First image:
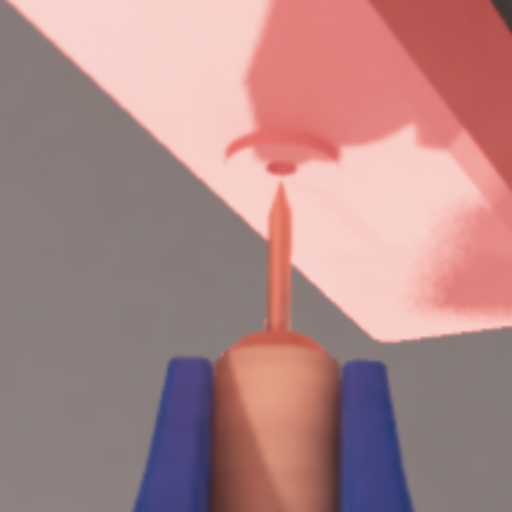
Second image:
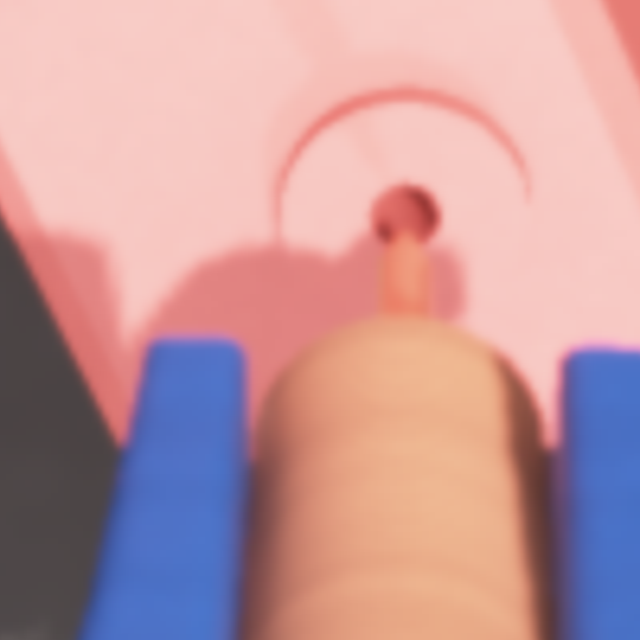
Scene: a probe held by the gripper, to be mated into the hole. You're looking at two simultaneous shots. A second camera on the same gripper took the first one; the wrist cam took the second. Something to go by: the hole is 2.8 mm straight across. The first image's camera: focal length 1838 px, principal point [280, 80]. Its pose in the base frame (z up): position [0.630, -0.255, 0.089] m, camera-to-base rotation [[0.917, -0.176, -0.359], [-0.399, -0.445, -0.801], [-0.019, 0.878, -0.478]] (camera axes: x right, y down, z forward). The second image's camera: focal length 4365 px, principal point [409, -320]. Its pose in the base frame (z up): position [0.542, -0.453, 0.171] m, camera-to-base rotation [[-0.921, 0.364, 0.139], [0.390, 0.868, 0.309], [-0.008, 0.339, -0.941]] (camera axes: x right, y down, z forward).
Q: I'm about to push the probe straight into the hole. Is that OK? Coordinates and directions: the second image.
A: Yes. It's lined up and straight, so guide it straight in.
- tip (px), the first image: [281, 182]
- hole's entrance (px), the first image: [281, 168]
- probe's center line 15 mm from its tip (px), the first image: [277, 351]
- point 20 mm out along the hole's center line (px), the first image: [276, 395]
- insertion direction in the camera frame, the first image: [0.02, -0.88, 0.48]
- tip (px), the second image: [405, 231]
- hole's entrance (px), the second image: [405, 216]
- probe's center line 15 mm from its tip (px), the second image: [401, 428]
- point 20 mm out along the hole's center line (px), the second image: [399, 484]
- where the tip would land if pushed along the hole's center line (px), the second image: [405, 216]
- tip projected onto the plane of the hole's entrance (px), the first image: [281, 168]
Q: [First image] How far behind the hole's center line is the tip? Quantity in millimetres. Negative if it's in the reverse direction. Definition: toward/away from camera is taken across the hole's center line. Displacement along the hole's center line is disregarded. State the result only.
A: 0
